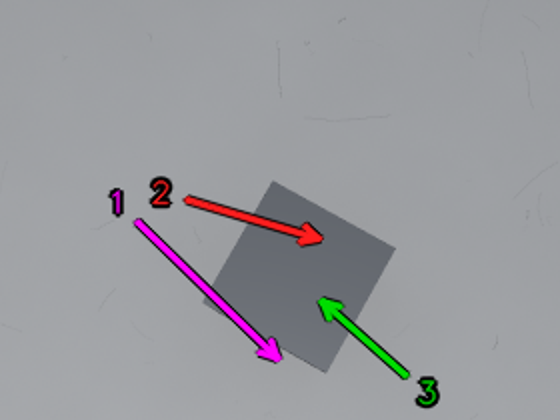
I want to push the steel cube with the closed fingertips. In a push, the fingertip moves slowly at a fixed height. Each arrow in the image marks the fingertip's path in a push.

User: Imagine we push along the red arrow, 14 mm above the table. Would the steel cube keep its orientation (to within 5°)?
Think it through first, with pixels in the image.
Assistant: The push goes from [187, 200] to [318, 238].
In the image, it goes mostly right.
The center of mass is at [300, 284].
The push's line passes above the center of mass.
Pushing right, above the center of mass, turns it clockwise.
Answer: No.
